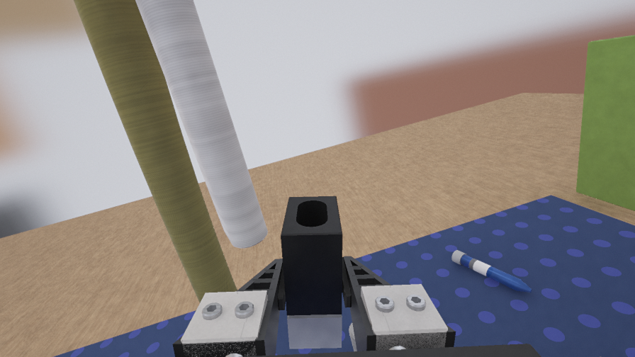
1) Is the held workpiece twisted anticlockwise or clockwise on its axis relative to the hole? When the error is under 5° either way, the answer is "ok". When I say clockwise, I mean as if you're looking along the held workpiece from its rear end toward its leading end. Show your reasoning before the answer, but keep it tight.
Across its leading end, its midline runs from [230, 238] to [259, 225]
Matched to the hole, that would run from [231, 234] to [260, 229]
So it's rolled about 30° anticlockwise
Answer: Anticlockwise

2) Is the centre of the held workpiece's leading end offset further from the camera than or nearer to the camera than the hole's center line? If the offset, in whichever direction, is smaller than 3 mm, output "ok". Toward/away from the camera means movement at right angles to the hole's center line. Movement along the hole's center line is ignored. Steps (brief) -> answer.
Leading end at [245, 231], hole at [312, 212]
Gap along the axis ≈ 5.7 mm
Pushed straight in, it lands at [247, 250]
Its miss has a component of 31.1 px nearer to the camera
Scale that way ≈ 1.66 px/mm
Offset = 31.1 / 1.66 = 18.7 mm
Answer: Nearer

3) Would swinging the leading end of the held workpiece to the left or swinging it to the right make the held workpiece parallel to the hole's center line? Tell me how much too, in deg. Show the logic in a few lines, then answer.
Leading end at [245, 231]
50 mm back along its center line: [171, 24]
If it were straight, that would be at [218, 18]
The difference has a component of 48.5 px to the left
At about 5.13 px/mm, that's 48.5 / 5.13 = 9.5 mm
Its rear end leans asin(9.5 / 50) = 11° that way, so its leading end points to the right
Answer: 11° left

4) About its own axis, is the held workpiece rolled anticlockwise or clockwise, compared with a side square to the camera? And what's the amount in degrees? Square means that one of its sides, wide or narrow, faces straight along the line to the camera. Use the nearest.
8° anticlockwise
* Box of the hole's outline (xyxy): [296, 200, 327, 226]
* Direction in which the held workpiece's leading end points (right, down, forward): [0.21, 0.91, 0.35]
